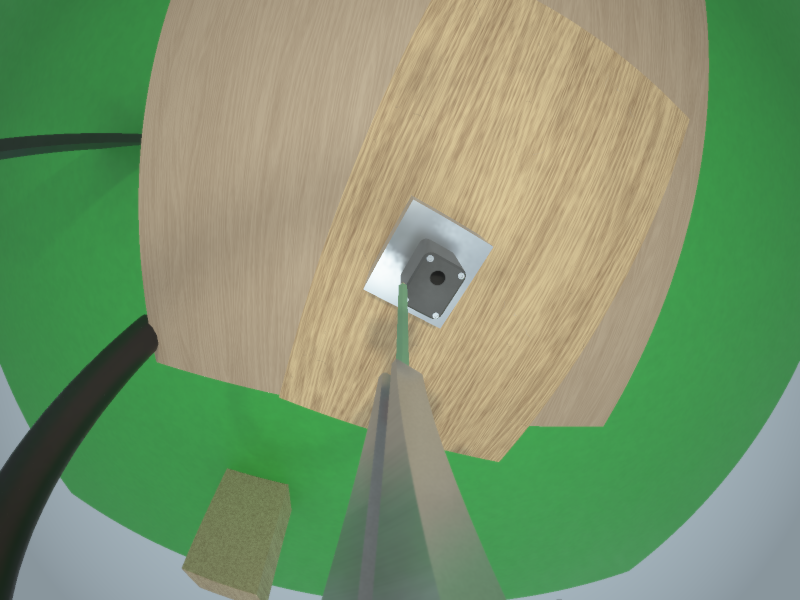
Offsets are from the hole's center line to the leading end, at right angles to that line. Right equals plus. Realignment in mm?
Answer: 28.5 mm

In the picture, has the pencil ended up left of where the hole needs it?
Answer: Yes

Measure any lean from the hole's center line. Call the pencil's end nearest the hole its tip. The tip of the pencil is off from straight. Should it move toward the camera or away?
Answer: away

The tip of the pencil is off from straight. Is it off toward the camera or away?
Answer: toward
